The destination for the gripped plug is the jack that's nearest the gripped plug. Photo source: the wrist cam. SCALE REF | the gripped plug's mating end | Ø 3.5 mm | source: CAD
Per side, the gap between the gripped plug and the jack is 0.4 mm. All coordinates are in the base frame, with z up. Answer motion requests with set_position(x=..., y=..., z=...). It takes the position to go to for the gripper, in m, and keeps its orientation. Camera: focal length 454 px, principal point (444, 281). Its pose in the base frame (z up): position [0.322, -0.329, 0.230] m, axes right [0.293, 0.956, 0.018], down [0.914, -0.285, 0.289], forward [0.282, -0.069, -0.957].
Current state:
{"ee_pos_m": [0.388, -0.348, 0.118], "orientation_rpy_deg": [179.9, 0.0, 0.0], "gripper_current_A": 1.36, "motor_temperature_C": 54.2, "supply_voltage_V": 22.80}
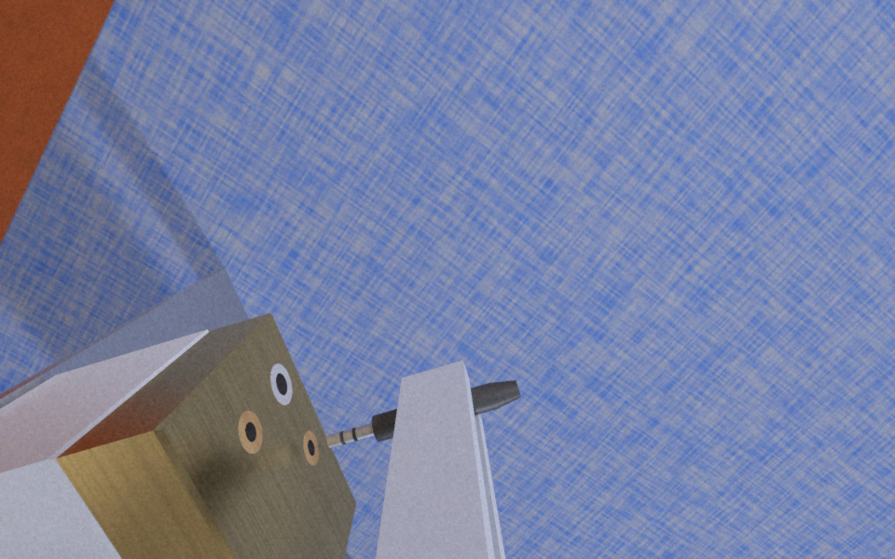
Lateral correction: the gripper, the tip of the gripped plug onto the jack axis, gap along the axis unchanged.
set_position(x=0.388, y=-0.348, z=0.118)
